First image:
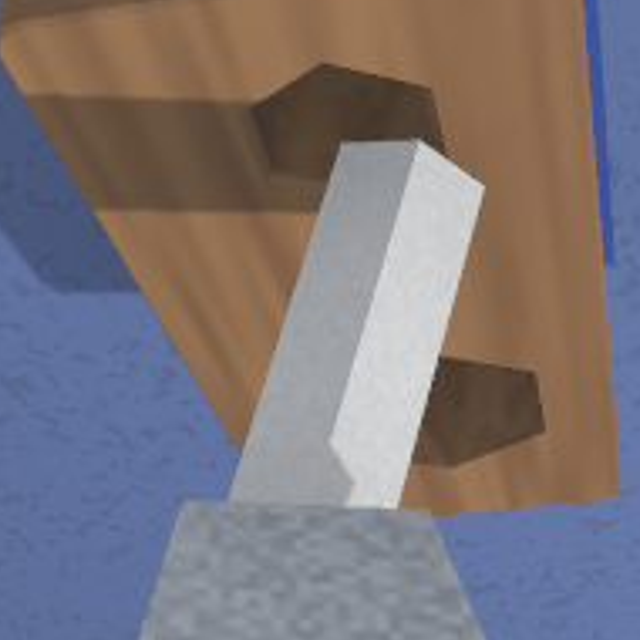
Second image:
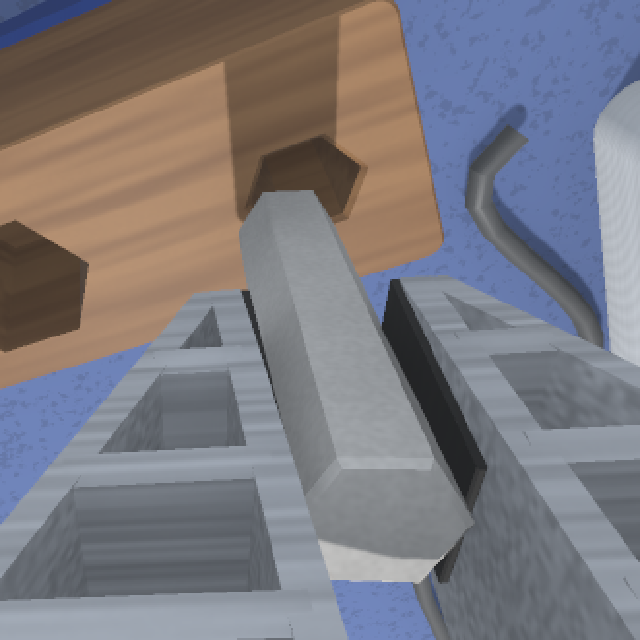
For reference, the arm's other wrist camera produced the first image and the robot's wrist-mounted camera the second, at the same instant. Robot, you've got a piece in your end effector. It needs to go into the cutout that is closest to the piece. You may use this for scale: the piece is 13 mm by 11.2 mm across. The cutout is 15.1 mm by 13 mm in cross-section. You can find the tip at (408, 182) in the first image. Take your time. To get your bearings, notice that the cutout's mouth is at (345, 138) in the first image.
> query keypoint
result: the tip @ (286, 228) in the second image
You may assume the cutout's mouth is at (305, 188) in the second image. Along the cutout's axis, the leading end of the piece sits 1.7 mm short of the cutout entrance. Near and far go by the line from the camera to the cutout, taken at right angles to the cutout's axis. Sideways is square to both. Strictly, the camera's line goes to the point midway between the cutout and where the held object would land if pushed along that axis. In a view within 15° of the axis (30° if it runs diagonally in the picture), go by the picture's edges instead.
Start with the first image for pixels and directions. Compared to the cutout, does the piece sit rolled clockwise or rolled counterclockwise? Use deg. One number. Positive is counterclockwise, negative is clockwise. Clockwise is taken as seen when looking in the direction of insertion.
-18
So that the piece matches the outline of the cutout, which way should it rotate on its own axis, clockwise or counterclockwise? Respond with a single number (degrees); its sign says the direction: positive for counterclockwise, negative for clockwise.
18
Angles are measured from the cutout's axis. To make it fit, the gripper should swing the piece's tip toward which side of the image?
Left
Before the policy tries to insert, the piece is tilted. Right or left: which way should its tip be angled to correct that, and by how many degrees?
Left, 16 degrees
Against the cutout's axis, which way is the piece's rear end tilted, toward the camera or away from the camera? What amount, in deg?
away, 3 degrees
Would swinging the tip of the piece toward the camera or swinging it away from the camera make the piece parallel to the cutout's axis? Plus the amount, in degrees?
away, 3 degrees
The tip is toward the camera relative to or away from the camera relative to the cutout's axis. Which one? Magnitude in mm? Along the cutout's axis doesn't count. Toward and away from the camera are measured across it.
away, 3.3 mm
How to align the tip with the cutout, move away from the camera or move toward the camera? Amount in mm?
toward, 3.3 mm
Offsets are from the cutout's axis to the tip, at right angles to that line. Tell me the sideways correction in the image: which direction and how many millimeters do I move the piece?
Left, 4.8 mm
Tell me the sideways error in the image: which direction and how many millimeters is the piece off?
Right, 4.8 mm
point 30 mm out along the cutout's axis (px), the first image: (349, 496)
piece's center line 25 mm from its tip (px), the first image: (323, 470)
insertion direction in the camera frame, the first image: [-0.03, -0.92, 0.40]
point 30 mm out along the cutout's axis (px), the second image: (364, 340)
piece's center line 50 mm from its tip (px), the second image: (353, 441)
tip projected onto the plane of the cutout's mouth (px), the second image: (283, 221)
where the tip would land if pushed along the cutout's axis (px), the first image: (408, 164)
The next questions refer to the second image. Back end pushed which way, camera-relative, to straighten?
Away from the camera.
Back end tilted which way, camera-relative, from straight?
Toward the camera.
